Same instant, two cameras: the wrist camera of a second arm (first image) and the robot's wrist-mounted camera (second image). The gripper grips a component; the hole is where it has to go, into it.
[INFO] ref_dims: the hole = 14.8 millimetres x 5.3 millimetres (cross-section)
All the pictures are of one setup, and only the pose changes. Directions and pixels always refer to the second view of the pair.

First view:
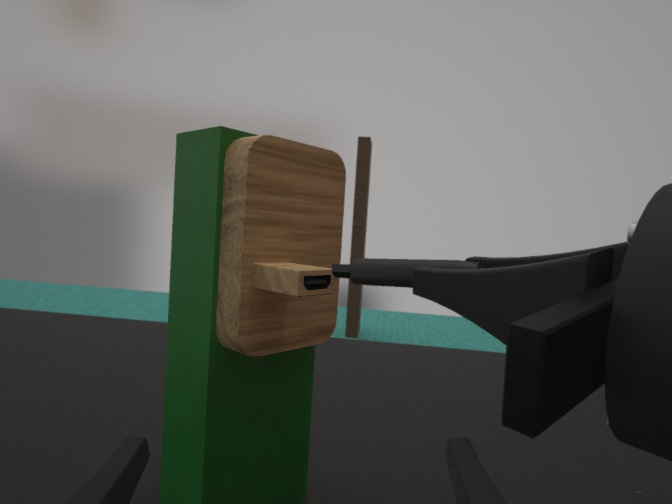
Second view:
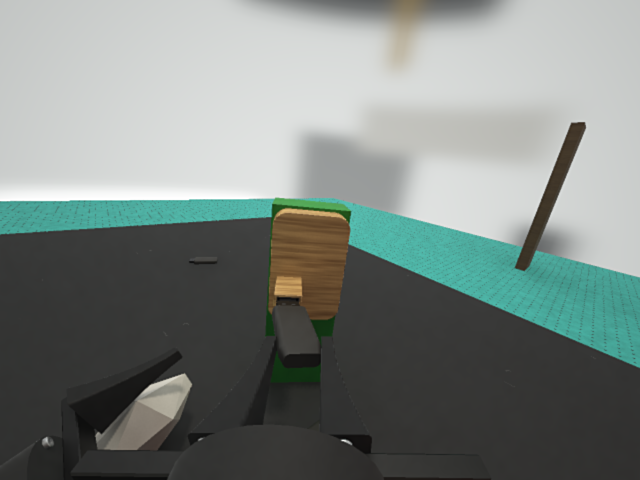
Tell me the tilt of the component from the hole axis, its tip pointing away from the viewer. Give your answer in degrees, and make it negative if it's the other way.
3.9
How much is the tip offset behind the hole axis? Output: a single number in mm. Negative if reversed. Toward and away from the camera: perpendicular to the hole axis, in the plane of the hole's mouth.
-5.4
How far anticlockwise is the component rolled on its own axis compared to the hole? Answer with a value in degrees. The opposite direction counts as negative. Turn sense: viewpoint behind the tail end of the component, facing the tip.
-5.7
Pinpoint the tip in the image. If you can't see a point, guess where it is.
(287, 304)
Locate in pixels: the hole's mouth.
(287, 301)
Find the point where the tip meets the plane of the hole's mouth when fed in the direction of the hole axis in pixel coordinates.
(287, 294)

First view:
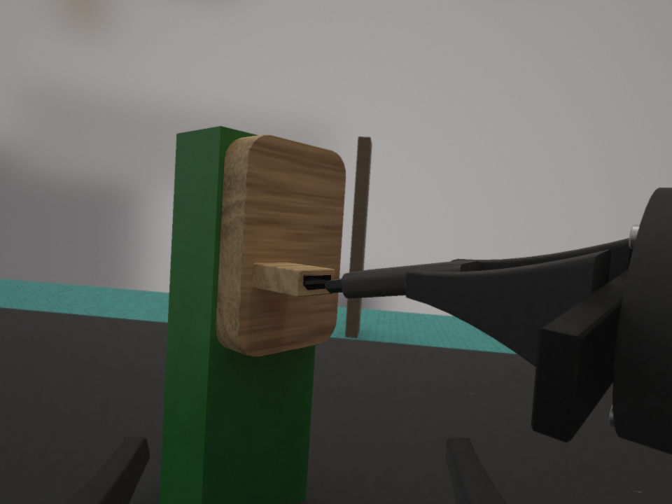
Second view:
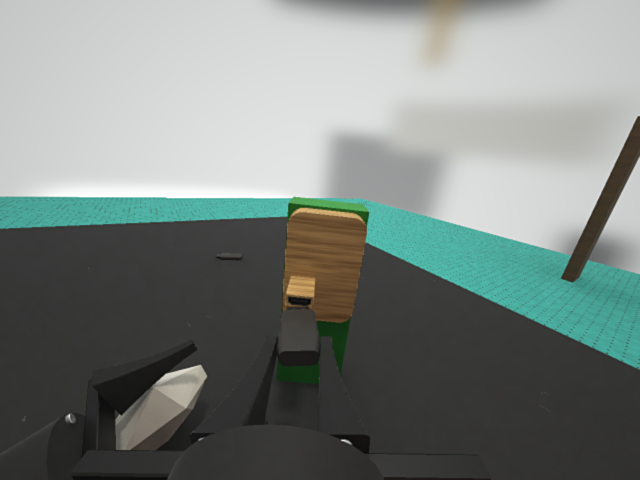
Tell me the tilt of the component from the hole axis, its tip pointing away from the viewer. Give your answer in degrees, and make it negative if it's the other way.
11.0
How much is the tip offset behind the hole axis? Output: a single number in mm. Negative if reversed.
-0.1
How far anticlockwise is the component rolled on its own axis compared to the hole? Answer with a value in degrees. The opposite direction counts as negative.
3.6
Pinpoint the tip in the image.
(298, 309)
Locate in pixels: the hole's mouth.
(299, 301)
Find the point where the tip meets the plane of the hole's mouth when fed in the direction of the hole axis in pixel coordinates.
(299, 301)

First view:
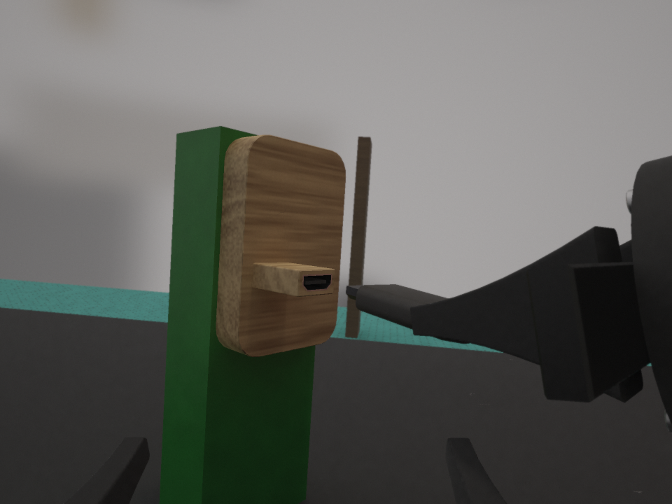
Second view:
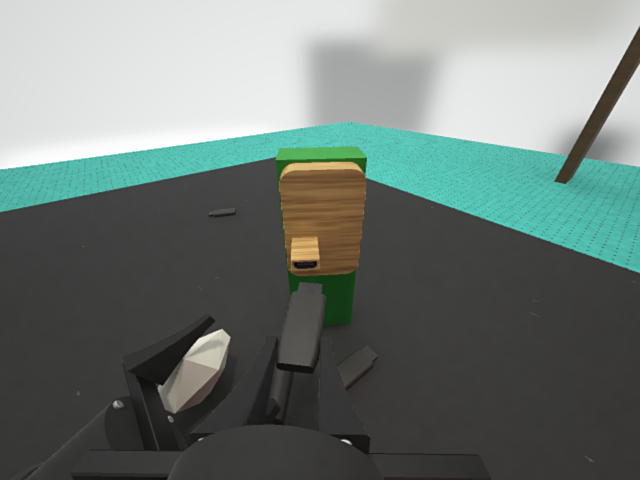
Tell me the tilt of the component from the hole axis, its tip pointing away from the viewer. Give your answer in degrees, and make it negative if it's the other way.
-3.6
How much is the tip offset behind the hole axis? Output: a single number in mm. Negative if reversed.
1.0
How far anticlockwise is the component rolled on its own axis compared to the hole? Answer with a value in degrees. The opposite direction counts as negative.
0.0
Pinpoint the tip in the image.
(311, 285)
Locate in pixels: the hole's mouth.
(305, 265)
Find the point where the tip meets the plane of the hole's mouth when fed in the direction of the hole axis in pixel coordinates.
(310, 266)
